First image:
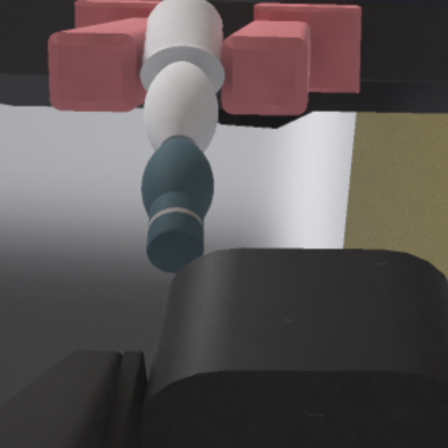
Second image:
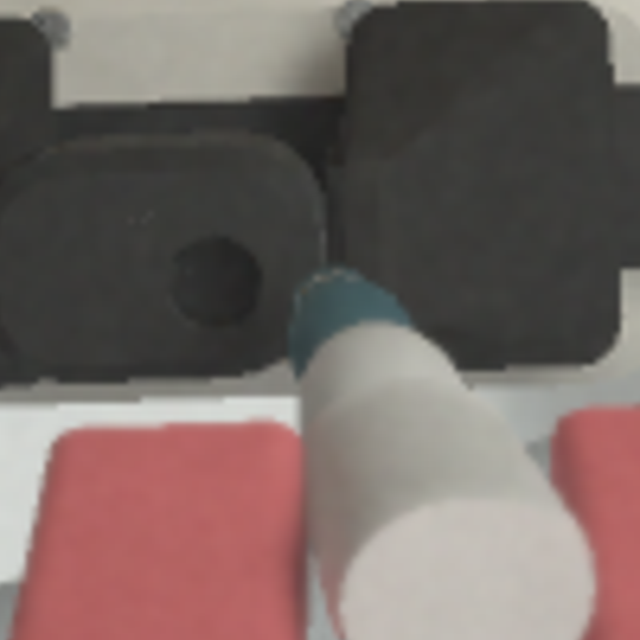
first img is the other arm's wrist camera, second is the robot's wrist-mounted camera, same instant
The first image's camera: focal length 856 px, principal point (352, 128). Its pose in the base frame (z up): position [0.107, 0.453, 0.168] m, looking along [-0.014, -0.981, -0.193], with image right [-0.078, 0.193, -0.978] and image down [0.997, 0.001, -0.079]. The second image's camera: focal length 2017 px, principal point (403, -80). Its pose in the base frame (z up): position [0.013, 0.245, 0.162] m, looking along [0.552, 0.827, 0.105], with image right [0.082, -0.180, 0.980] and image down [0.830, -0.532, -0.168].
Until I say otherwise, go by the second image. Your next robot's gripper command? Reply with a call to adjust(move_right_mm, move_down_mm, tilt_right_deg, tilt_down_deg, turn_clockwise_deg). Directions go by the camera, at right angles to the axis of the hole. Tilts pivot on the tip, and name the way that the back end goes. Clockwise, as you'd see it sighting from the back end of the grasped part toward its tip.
adjust(-9.8, -0.2, -7, -3, 0)
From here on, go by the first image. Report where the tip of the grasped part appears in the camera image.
(175, 252)
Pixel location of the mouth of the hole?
(257, 316)
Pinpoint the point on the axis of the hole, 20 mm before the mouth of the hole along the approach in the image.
(268, 192)
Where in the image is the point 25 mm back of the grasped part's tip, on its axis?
(180, 133)
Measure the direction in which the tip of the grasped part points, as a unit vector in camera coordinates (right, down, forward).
[0.15, 0.52, -0.84]
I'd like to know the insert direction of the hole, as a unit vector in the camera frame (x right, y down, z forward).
[0.03, 0.56, -0.82]
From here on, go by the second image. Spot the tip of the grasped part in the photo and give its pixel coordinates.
(332, 306)
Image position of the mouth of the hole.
(214, 283)
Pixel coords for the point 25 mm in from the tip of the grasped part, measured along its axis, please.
(371, 390)
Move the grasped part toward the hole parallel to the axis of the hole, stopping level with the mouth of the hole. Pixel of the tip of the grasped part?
(335, 286)
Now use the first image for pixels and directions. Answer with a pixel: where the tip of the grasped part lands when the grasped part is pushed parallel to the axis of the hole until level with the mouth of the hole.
(161, 319)
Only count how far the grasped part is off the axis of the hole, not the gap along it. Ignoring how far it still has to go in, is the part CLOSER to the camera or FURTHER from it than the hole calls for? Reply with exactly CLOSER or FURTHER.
FURTHER
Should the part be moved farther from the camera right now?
No
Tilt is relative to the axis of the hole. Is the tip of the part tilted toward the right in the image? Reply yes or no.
yes
